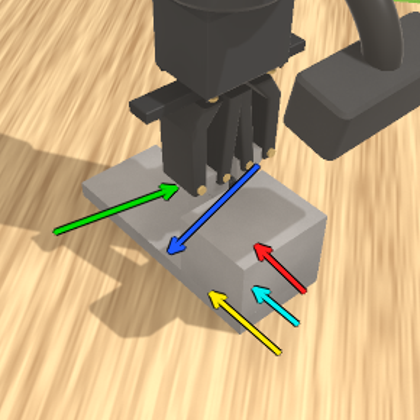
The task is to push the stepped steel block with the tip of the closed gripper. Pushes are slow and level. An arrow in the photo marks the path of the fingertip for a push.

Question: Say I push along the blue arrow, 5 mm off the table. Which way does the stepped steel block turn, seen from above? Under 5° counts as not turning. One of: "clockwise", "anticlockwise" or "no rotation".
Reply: anticlockwise
